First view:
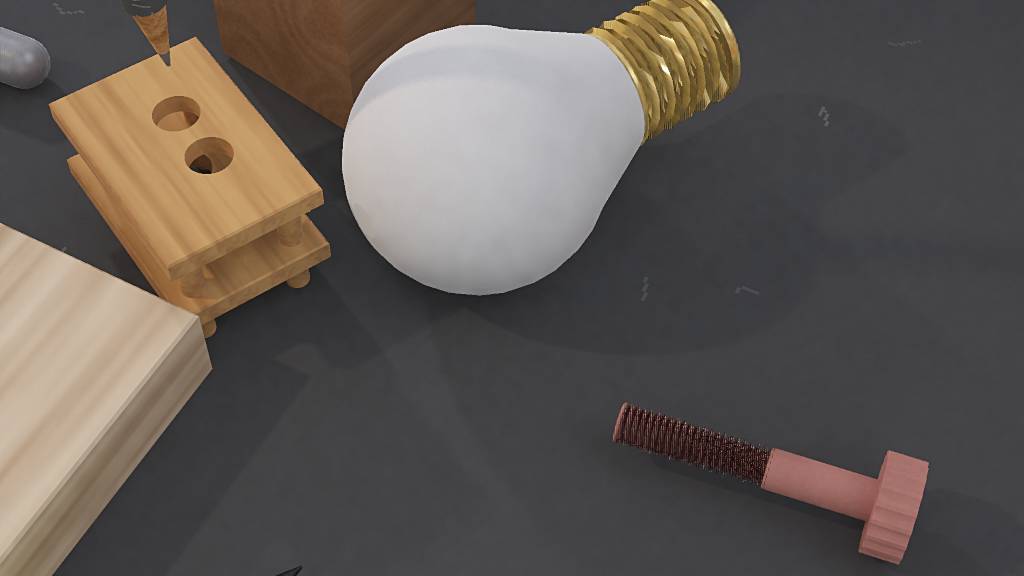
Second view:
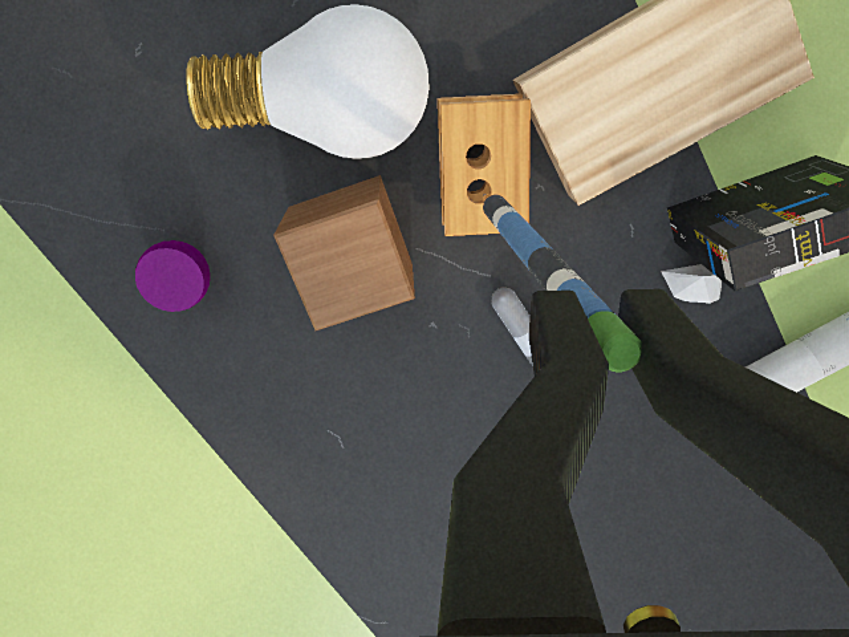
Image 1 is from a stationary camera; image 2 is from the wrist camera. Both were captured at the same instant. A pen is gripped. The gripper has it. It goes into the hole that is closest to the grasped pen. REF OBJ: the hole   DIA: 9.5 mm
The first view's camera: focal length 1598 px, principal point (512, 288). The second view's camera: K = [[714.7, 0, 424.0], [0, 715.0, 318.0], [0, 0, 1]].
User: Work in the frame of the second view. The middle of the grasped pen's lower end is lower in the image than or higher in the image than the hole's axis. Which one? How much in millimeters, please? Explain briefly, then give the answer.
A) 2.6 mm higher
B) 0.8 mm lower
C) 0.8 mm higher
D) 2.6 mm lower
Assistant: Leading end at (484, 194), hole at (479, 191)
Gap along the axis ≈ 15.8 mm
Pushed straight in, it lands at (479, 184)
Its miss has a component of 6.7 px toward the top of the picture
Scale that way ≈ 2.61 px/mm
Offset = 6.7 / 2.61 = 2.6 mm
So: A
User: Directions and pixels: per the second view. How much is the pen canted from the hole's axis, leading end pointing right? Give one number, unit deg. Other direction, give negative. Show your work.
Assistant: Leading end at (484, 194)
50 mm back along its center line: (519, 234)
If it were straight, that would be at (504, 234)
The difference has a component of 14.4 px right
At about 3.38 px/mm, that's 14.4 / 3.38 = 4.3 mm
Its rear end leans asin(4.3 / 50) = 5° that way, so its leading end points left
So: -5
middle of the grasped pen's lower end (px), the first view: (168, 65)
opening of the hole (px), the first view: (176, 113)
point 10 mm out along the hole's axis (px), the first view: (167, 77)
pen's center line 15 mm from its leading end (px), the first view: (148, 8)
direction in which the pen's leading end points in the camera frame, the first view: [0.06, 0.56, 0.83]
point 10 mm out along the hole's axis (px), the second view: (482, 197)
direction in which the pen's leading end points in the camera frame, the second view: [-0.13, -0.39, 0.91]
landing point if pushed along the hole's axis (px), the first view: (181, 121)
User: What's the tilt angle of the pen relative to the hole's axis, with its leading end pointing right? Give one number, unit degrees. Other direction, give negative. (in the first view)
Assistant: 5
